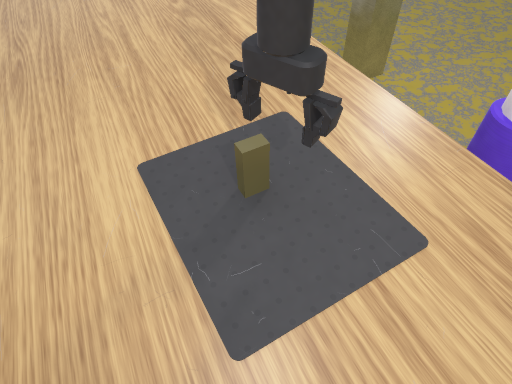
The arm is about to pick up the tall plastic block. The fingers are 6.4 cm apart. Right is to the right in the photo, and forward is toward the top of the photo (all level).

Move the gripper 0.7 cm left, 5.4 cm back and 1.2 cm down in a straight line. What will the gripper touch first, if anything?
The tall plastic block
